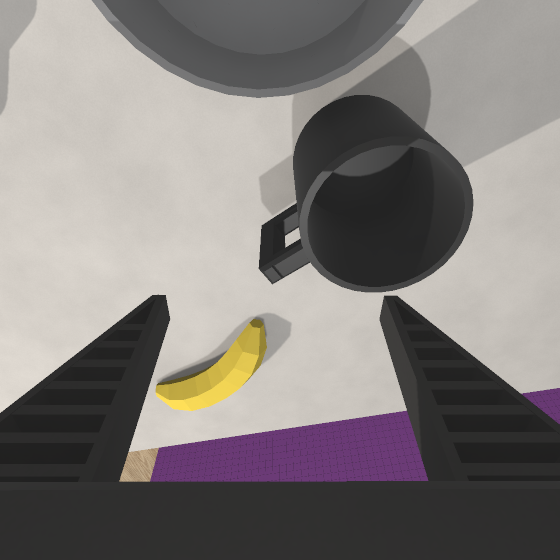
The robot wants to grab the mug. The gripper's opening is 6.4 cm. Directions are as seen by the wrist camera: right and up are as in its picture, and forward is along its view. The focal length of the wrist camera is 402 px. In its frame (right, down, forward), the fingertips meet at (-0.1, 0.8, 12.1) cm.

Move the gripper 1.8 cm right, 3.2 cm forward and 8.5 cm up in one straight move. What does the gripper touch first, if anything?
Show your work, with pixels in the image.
Path of the gripper's tip: (275, 307) to (322, 78)
Height above the table: 14.6 cm to 7.1 cm
Nothing is in the way.
Answer: Nothing
